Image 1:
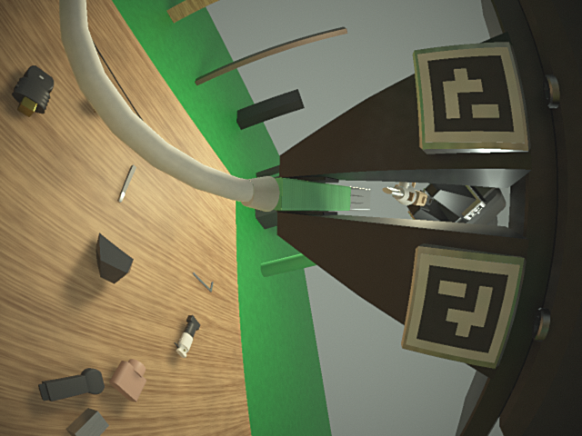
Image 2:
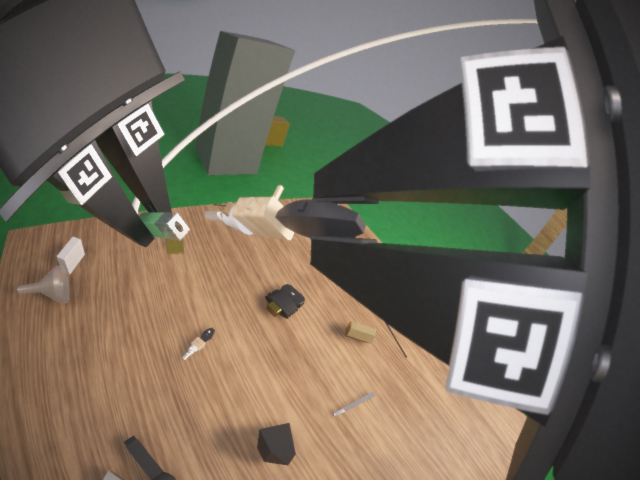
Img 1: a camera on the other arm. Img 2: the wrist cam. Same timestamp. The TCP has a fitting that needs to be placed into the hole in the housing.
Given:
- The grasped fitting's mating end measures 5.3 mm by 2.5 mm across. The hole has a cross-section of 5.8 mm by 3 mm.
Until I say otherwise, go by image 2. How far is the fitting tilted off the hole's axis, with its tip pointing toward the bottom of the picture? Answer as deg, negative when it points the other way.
0
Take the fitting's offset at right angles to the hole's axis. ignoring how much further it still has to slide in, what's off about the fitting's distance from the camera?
it's too far
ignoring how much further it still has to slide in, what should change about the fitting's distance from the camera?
make it closer
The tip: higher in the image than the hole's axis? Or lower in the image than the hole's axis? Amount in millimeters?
4.7 mm higher
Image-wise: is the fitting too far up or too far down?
Too far up
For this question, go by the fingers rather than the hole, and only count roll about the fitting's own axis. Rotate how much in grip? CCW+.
+31°
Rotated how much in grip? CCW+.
-31°
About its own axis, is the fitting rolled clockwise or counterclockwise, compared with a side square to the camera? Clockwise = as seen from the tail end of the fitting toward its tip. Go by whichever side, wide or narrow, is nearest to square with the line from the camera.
clockwise
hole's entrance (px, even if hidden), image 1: (358, 199)
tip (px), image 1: (387, 190)
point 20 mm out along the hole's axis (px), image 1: (382, 201)
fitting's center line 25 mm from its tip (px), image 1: (407, 194)
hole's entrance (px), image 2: (178, 226)
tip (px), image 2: (209, 216)
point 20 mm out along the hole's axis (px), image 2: (204, 228)
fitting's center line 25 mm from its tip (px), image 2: (254, 218)
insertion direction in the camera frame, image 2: [-0.84, -0.07, 0.54]
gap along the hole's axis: 20.3 mm
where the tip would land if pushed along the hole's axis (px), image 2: (183, 215)
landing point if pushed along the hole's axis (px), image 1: (364, 186)
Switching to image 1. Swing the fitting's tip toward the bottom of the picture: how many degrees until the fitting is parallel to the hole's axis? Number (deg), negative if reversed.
1
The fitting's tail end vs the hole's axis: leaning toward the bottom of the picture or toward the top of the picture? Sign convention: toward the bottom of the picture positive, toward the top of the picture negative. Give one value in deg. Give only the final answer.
1
